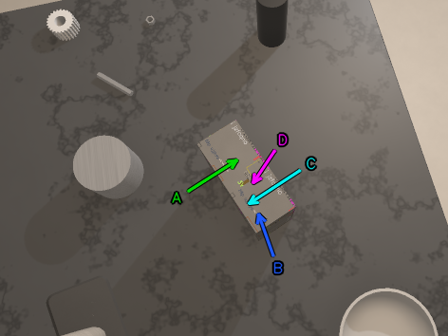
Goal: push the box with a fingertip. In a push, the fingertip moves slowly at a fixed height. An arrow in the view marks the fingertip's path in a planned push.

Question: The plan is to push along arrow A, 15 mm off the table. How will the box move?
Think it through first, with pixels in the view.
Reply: The push goes from (188, 190) to (236, 160).
In the view, it goes mostly right.
The center of mass is at (248, 184). Projected to the push's height, it's at (249, 190).
The push's line passes above the center of mass.
Pushing right, above the center of mass, turns it clockwise.
Answer: It slides, and turns clockwise by about 35° (seen from above).
